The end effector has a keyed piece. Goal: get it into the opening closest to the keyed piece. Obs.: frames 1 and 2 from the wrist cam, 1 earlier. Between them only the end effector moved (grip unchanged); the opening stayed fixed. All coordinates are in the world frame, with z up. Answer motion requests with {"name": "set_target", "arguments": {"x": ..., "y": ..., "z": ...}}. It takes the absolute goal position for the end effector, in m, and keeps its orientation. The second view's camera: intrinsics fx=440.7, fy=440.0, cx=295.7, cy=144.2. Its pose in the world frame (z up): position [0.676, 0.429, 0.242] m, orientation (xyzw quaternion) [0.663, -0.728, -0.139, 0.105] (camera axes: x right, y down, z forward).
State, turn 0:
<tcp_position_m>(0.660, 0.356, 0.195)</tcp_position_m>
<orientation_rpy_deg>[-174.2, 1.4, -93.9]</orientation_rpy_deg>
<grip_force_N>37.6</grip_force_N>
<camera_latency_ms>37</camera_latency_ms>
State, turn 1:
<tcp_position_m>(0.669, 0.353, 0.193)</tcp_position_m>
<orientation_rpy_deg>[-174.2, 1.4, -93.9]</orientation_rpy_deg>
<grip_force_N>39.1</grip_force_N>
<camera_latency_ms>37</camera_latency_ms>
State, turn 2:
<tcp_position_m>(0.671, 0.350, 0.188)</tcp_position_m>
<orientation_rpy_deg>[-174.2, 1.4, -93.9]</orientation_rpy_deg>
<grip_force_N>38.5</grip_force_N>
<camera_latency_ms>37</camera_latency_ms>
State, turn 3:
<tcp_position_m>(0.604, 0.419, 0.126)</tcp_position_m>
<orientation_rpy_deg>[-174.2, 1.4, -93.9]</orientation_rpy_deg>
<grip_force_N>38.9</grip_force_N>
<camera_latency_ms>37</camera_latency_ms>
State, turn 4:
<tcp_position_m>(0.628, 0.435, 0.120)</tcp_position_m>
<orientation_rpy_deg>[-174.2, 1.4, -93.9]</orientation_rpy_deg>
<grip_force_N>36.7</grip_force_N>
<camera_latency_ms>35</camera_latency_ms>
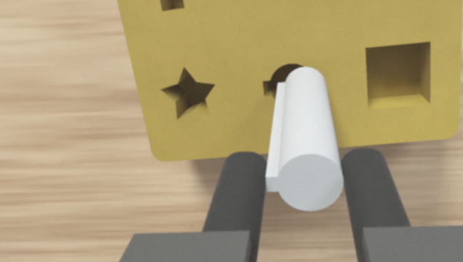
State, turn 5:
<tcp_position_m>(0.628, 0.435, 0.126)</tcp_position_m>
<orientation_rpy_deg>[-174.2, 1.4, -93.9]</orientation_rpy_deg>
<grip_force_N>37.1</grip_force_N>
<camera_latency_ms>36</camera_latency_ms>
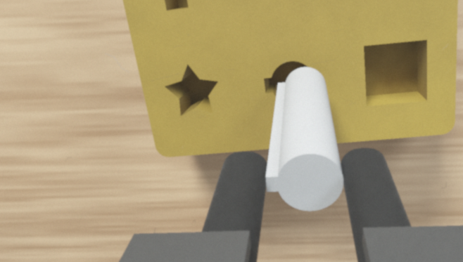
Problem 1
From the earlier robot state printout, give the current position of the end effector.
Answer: (0.628, 0.435, 0.126)
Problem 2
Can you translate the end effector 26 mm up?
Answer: {"name": "set_target", "arguments": {"x": 0.628, "y": 0.435, "z": 0.152}}
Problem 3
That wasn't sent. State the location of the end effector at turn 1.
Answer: (0.669, 0.353, 0.193)
